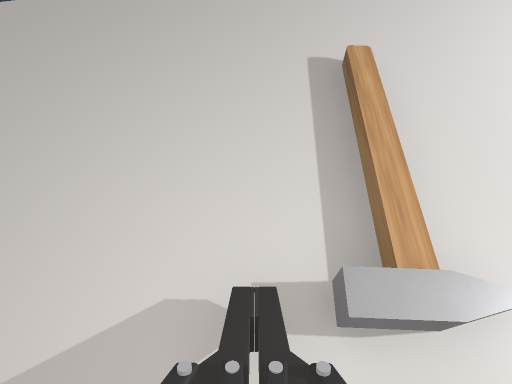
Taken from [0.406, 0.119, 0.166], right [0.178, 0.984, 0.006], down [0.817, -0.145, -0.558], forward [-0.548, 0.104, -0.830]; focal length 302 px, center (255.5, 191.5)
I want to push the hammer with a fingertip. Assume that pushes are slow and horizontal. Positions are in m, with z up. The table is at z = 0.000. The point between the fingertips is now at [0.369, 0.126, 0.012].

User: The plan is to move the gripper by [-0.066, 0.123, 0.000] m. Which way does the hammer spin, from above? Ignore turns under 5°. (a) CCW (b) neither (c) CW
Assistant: c

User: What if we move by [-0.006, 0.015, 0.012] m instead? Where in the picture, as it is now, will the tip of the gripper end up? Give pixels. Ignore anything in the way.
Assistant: [283, 277]

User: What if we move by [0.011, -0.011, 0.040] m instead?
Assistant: [228, 311]

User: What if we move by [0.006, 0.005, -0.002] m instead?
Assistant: [266, 313]

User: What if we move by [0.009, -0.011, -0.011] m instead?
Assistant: [235, 330]
